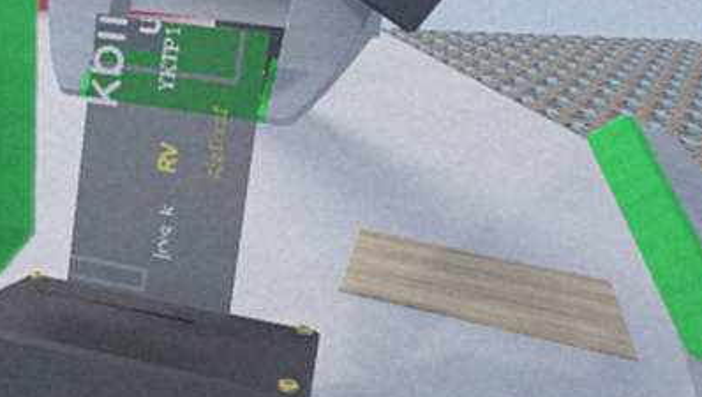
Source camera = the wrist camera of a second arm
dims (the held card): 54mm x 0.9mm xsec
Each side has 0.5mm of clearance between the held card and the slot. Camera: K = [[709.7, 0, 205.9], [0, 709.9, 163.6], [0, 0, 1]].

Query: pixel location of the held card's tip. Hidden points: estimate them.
x=146, y=298
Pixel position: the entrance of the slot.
x=114, y=305
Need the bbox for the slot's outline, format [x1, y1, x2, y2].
[40, 289, 192, 322]
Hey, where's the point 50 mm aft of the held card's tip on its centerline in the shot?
x=166, y=141
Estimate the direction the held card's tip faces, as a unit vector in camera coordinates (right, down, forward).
[-0.13, 0.98, 0.11]
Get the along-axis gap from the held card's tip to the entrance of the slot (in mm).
9.0 mm
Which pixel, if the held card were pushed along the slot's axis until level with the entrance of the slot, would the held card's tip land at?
x=142, y=326
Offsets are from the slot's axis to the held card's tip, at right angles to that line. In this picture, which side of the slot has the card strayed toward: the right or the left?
It has strayed toward the right.
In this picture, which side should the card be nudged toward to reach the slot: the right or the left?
It should be nudged toward the left.
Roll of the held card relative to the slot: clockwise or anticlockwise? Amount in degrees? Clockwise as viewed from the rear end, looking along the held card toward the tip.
0°
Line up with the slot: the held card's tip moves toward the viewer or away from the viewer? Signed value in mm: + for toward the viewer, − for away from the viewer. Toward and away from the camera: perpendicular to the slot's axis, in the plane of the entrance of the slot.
-17.1
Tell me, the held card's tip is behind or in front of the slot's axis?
In front
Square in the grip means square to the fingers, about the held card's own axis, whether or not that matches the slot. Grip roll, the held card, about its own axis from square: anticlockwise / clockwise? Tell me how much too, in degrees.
0°
